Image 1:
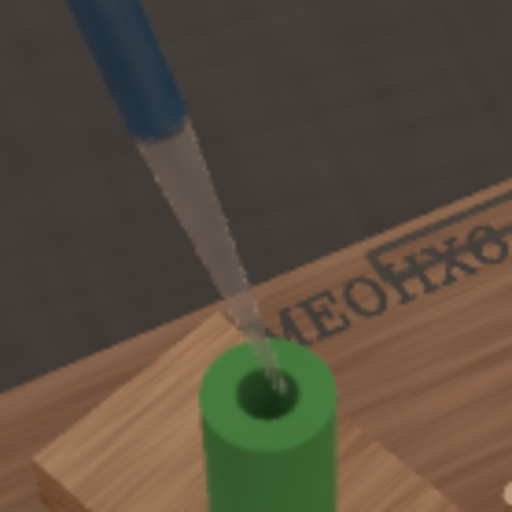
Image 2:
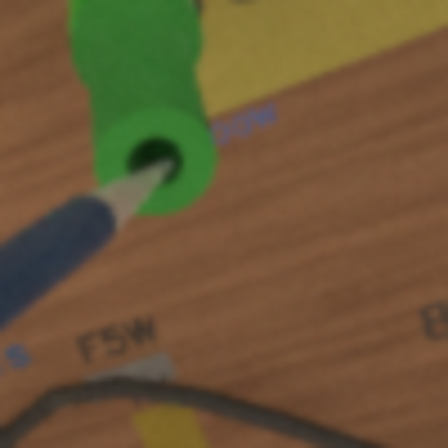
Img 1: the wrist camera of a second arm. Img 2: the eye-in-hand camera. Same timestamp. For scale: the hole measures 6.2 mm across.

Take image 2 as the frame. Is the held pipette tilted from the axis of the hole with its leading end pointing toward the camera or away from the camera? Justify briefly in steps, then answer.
Leading end at (167, 165)
50 mm back along its center line: (29, 264)
If it were straight, that would be at (210, 411)
The difference has a component of 150.0 px toward the camera
At about 10.8 px/mm, that's 150.0 / 10.8 = 13.9 mm
Its tail end leans asin(13.9 / 50) = 16° that way, so its leading end points away from the camera
Answer: away
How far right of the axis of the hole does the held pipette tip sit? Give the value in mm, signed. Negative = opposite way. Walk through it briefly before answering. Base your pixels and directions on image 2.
Leading end at (167, 165), hole at (154, 162)
Gap along the axis ≈ 0.3 mm
Pushed straight in, it lands at (167, 164)
Its miss has a component of 12.0 px right
Scale that way ≈ 9.45 px/mm
Offset = 12.0 / 9.45 = 1.3 mm
Answer: 1.3
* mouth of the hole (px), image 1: (267, 393)
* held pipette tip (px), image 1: (281, 392)
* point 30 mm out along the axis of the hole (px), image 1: (258, 185)
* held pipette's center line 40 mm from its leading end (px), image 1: (126, 52)
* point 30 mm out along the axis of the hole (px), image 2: (174, 289)
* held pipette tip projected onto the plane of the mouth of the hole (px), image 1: (281, 394)
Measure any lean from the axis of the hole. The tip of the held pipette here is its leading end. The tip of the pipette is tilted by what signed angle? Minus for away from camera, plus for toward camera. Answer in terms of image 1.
+13°
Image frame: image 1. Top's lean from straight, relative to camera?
13° away from the camera.
